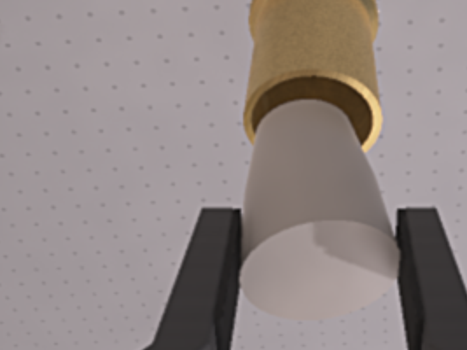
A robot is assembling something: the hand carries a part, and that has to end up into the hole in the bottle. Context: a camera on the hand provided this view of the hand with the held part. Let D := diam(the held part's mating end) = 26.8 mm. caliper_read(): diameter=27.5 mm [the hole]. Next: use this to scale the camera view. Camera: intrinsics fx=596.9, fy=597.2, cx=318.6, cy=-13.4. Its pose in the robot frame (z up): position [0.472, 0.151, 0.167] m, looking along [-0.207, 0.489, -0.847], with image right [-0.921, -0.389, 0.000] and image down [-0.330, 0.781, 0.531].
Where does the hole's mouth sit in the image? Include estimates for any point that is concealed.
[312, 122]
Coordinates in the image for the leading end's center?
[303, 136]
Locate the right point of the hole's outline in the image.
[373, 123]
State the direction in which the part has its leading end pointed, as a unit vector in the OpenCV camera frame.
[-0.12, -0.52, 0.85]
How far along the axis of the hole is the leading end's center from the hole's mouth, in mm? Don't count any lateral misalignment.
3 mm
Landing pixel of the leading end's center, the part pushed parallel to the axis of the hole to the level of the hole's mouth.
[303, 127]
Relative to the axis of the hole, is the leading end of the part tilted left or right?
left
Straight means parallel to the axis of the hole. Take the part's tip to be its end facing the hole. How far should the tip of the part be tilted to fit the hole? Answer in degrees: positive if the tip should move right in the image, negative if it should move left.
+7°
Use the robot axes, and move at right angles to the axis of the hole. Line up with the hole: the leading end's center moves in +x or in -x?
-x
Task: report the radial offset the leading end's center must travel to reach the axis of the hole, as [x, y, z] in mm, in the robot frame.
[-1.2, -2.1, 0.0]
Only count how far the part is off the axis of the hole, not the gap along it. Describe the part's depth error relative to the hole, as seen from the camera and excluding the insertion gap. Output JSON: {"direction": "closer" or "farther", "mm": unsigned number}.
{"direction": "farther", "mm": 2}
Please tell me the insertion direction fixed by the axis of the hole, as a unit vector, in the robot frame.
[0.00, 0.00, -1.00]
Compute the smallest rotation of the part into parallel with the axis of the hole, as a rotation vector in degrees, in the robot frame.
[-3, 6, 0]
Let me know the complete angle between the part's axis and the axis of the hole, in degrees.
7 degrees
